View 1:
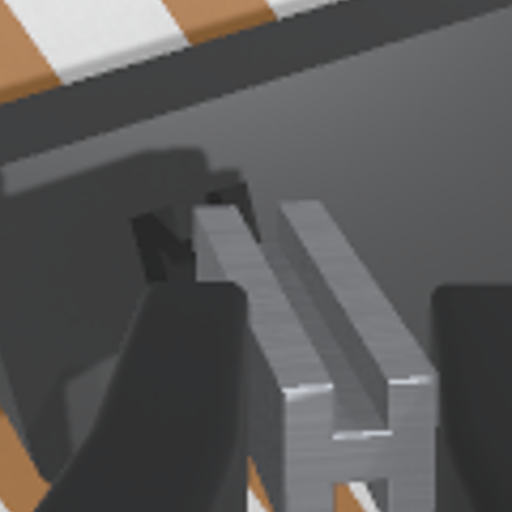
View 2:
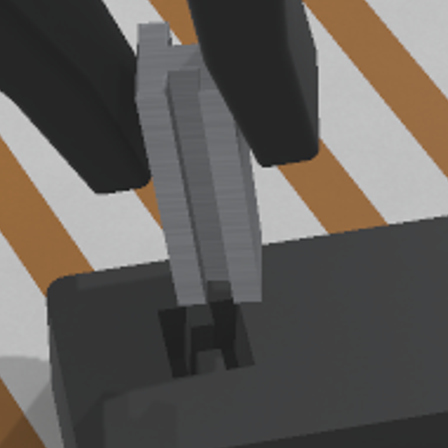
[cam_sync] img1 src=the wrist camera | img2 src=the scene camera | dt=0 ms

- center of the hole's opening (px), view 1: (203, 256)
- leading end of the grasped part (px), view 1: (257, 263)
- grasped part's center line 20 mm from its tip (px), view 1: (300, 344)
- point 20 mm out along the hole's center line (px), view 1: (269, 321)
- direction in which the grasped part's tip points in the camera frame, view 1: [-0.18, -0.33, 0.93]
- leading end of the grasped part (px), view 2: (220, 269)
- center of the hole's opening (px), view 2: (205, 337)
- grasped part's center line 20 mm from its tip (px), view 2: (203, 175)
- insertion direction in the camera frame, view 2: [0.03, 0.49, 0.87]
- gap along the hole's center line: 11.8 mm
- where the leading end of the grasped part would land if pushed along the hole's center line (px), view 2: (217, 323)
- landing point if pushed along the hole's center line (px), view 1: (219, 229)
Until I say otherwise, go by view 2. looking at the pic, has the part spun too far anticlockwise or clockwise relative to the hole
clockwise
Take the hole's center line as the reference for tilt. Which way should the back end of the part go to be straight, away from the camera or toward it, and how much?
Away from the camera, 2 degrees.
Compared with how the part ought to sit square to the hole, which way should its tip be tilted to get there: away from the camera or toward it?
Toward it
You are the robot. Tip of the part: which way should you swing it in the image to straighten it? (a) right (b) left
b
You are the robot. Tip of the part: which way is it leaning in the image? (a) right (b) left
a
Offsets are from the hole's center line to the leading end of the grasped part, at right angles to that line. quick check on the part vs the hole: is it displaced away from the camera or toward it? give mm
away from the camera, 2.4 mm
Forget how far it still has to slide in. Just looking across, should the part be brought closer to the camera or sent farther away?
closer
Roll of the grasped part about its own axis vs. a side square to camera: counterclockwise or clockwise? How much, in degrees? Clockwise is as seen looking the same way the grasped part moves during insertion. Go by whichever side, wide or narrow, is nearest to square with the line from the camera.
9° clockwise
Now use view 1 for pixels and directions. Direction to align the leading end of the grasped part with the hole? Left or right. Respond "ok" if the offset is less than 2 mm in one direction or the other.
ok
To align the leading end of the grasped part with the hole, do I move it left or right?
left
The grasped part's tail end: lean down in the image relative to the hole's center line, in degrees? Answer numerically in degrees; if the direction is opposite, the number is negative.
+2
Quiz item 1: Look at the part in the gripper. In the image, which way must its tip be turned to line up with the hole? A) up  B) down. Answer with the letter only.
B
